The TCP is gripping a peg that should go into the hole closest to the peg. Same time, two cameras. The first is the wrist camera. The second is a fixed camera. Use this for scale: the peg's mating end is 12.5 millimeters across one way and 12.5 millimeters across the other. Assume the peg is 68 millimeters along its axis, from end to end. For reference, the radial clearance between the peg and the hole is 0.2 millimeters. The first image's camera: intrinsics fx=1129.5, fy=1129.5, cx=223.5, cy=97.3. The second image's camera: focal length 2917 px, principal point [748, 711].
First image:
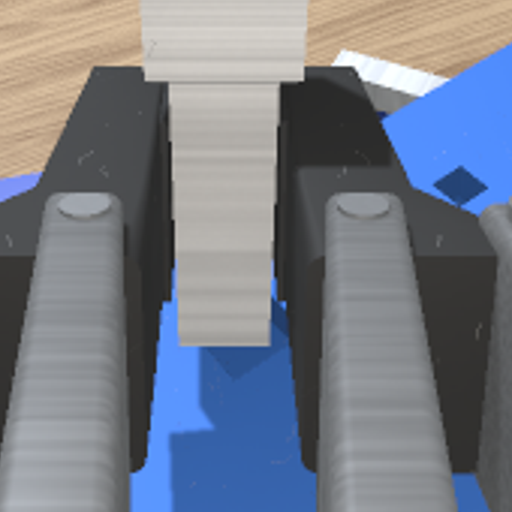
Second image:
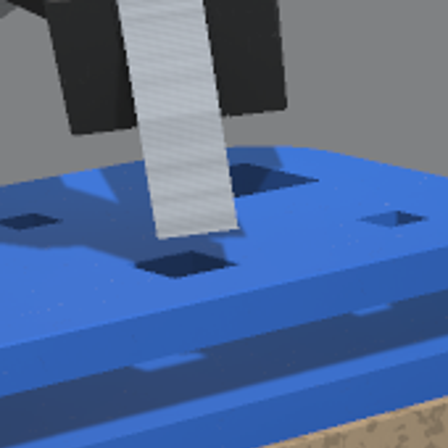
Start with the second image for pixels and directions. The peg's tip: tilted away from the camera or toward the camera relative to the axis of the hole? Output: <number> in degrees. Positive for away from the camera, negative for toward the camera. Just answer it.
4

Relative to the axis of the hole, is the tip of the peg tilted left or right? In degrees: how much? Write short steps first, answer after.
Tip at [196, 221]
30 mm back along its center line: [165, 33]
If it were straight, that would be at [182, 29]
The difference has a component of 16.8 px left
At about 6.63 px/mm, that's 16.8 / 6.63 = 2.5 mm
Its top leans asin(2.5 / 30) = 5° that way, so its tip points right
=> right, 5°

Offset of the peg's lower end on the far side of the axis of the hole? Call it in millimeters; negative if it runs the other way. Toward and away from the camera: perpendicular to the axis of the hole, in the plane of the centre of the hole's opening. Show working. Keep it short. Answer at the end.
The second image: tip at [196, 221], hole at [183, 264]
The first image: tip at [224, 311], hole at [244, 325]
Let g be the gap along the axis, d the offset away from the second image's camera, and s the offset to the right in the second image
s ≈ 2.5 mm
In the second image it looks 6.5 mm out along the axis: 0.97 g + 0.23 d = 6.5
In the first image it looks 2.3 mm out along the axis: 0.58 g - 0.81 d + 0.08 s = 2.3
Solving: g = 6.3 mm, d = 1.9 mm
=> 1.9

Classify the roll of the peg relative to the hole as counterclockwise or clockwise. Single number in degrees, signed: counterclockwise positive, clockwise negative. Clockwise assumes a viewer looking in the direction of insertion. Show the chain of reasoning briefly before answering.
Across its tip, its midline runs from [156, 227] to [236, 216]
Matched to the hole, that would run from [164, 233] to [227, 211]
So it's rolled about 35° clockwise
=> -35
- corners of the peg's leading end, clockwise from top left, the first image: [181, 278], [266, 278], [269, 346], [178, 346]
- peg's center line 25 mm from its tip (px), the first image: [224, 181]
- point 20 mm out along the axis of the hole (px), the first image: [233, 237]
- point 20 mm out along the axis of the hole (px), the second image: [174, 137]
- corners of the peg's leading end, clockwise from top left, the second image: [155, 215], [233, 205], [238, 228], [157, 239]
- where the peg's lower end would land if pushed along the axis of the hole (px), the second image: [199, 260]
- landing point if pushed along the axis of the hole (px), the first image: [227, 336]
